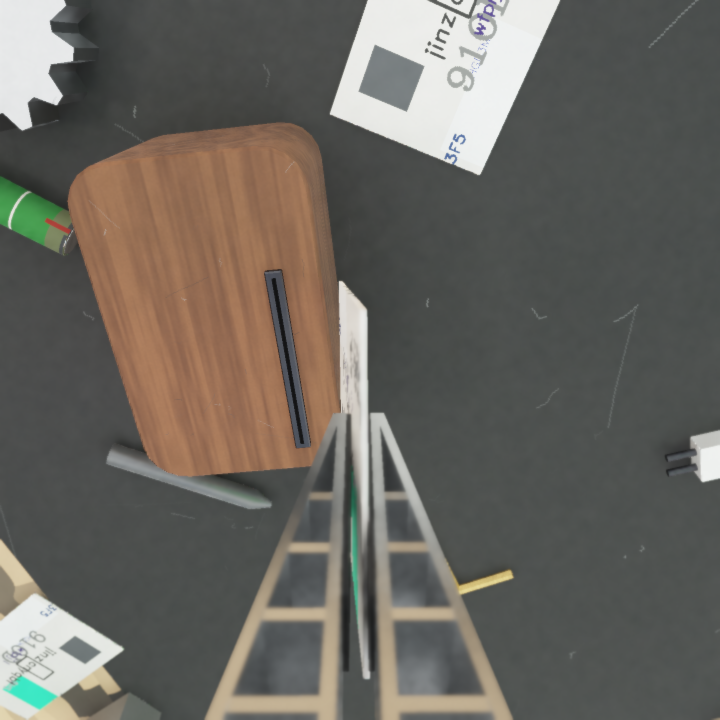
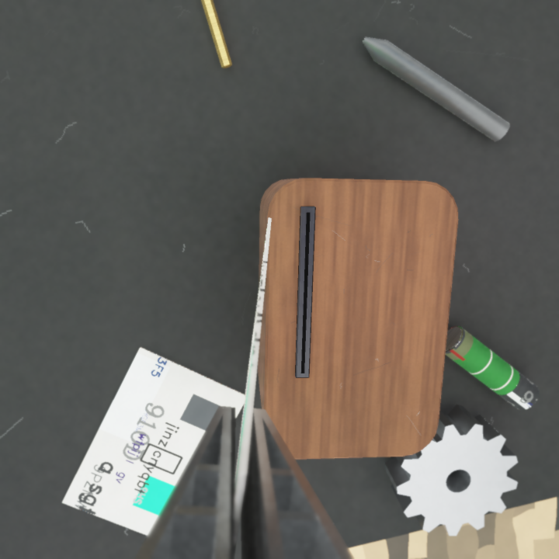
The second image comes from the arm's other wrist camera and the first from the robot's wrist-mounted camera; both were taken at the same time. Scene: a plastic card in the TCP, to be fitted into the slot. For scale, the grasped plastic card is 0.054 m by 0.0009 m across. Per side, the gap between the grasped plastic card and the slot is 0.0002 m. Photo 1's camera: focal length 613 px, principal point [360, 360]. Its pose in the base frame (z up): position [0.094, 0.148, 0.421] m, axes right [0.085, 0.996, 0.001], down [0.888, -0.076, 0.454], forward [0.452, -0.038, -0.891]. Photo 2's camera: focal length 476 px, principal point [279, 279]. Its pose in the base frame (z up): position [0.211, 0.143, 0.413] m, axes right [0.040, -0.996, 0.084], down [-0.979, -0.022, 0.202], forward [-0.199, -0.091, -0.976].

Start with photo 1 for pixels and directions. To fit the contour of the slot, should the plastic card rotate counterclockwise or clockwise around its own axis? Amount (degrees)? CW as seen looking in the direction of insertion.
Counterclockwise, 6°
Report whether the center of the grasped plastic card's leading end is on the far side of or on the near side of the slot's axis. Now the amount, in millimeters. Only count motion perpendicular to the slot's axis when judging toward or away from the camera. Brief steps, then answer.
Photo 1: leading end at [342, 379], slot at [288, 366]
Photo 2: leading end at [258, 299], slot at [305, 295]
Let g be the gap along the axis, d the offset away from photo 1's camera, and s the offset to the right in photo 1
s ≈ 15.4 mm
In photo 1 it looks 0.4 mm out along the axis: 0.47 g + 0.88 d - 0.08 s = 0.4
In photo 2 it looks -6.0 mm out along the axis: 0.27 g - 0.67 d - 0.69 s = -6.0
Solving: g = 9.3 mm, d = -3.1 mm
Answer: Near side, 3.1 mm
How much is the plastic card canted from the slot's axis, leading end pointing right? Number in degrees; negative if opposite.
-1
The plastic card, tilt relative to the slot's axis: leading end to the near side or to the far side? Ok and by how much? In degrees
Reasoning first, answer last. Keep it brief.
If it were straight, the plastic card would be seen about 29° from end-on
It's seen about 12° from end-on
Its tail end leans 29 - 12 = 17° to the near side, so its leading end points to the far side
Answer: Far side, 17°
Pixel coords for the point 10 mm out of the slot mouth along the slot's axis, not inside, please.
[285, 383]
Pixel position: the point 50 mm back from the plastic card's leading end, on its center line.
[351, 430]
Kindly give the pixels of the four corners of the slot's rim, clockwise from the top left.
[271, 282], [276, 281], [303, 440], [299, 441]
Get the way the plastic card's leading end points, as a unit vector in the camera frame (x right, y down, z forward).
[-0.07, -0.17, 0.98]
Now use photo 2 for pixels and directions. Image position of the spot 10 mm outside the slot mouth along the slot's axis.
[309, 303]
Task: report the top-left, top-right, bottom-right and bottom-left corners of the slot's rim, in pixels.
[306, 215], [310, 215], [304, 370], [301, 370]
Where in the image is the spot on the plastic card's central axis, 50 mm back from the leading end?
[245, 419]
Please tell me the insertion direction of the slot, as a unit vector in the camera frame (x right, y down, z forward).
[-0.08, -0.20, 0.98]
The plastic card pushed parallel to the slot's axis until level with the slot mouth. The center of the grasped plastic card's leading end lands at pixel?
[257, 293]
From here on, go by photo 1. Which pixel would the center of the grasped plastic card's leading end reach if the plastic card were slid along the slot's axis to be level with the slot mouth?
[342, 364]
